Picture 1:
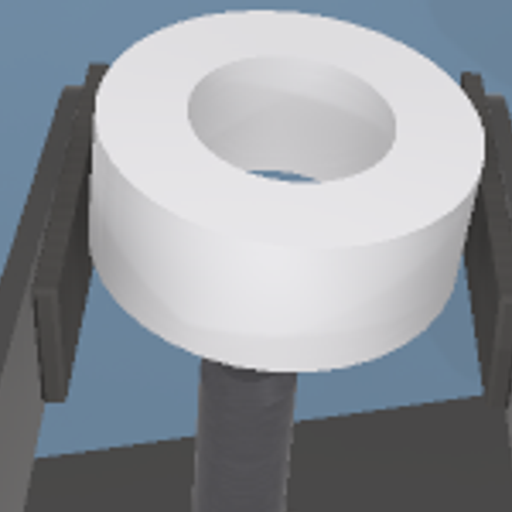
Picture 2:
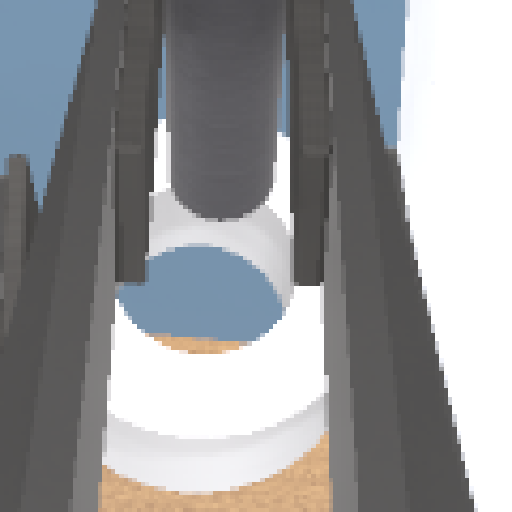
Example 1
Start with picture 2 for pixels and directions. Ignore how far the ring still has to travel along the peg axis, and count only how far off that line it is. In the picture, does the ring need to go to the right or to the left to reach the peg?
It needs to go to the right.
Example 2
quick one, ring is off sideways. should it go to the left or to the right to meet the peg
to the right
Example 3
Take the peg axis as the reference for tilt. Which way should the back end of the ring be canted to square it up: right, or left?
It should be canted right.
